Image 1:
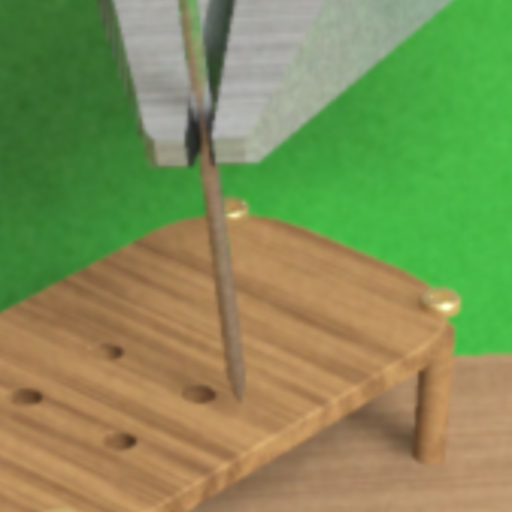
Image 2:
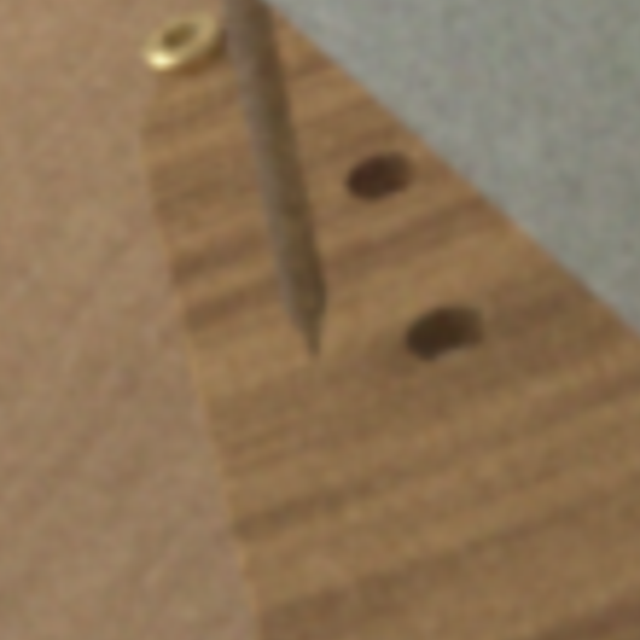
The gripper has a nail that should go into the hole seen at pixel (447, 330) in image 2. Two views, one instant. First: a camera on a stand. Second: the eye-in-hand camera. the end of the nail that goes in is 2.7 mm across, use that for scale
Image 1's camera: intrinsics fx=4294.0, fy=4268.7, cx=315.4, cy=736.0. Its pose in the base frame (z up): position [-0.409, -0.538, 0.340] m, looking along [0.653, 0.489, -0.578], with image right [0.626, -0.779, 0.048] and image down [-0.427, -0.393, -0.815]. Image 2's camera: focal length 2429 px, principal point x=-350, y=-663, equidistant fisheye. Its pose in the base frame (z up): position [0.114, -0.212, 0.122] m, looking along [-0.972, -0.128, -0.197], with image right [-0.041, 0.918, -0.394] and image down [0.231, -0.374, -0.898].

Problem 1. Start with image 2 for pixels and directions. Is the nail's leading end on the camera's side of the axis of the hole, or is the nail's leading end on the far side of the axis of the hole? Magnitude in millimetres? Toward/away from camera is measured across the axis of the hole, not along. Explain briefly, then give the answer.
Image 2: leading end at x=315, y=354, hole at x=447, y=330
Image 1: leading end at x=239, y=403, hole at x=198, y=393
Let g be the gap along the axis, d the offset away from image 2's camera, and s the offset to the right in image 2
s ≈ -7.8 mm
In image 2 it looks 1.3 mm out along the axis: 0.76 g + 0.64 d + 0.02 s = 1.3
In image 1 it looks -1.1 mm out along the axis: 0.86 g - 0.4 d + 0.32 s = -1.1
Solving: g = 1.7 mm, d = 0.2 mm
=> 0.2 mm to the far side

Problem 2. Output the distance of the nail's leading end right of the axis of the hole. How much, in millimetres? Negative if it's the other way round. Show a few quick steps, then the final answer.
Leading end at x=315, y=354, hole at x=447, y=330
Gap along the axis ≈ 1.7 mm
Pushed straight in, it lands at x=322, y=375
Its miss has a component of 132.1 px left
Scale that way ≈ 17.02 px/mm
Offset = 132.1 / 17.02 = 7.8 mm
=> -7.8

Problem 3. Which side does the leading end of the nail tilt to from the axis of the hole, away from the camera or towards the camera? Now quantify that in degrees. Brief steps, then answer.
If it were straight, the nail would be seen about 50° from end-on
It's seen about 55° from end-on
Its top leans 55 - 50 = 5° away from the camera, so its leading end points towards the camera
=> 5 degrees towards
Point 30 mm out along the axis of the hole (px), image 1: x=205, y=207
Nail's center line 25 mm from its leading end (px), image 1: x=219, y=246
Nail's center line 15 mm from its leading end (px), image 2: x=274, y=144
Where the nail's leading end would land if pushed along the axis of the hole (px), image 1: x=239, y=413
